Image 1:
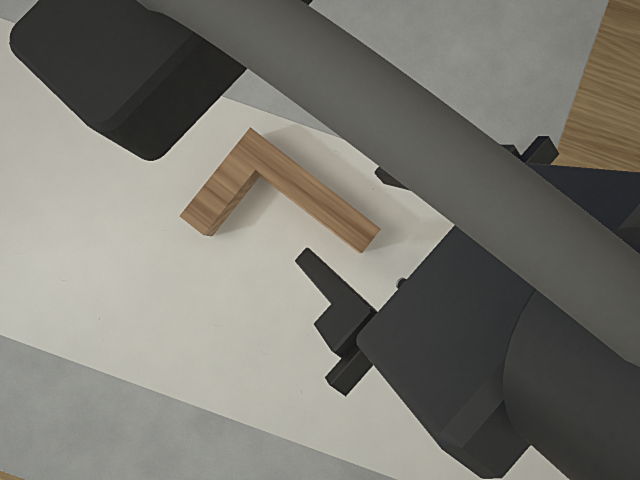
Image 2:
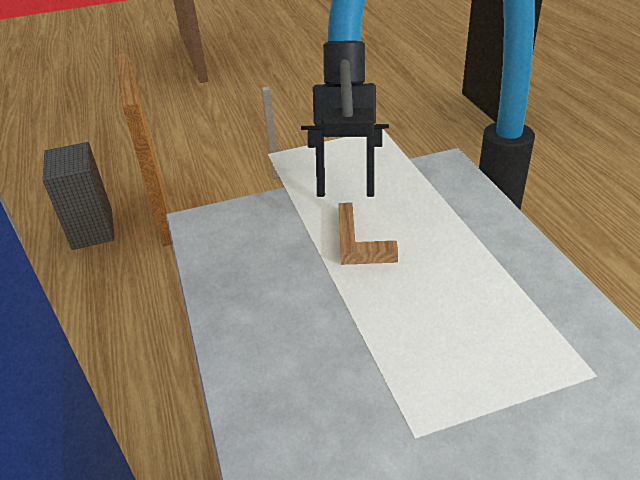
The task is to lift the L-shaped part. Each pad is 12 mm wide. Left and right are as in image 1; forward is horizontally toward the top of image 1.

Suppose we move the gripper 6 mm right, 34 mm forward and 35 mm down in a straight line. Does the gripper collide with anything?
Yes
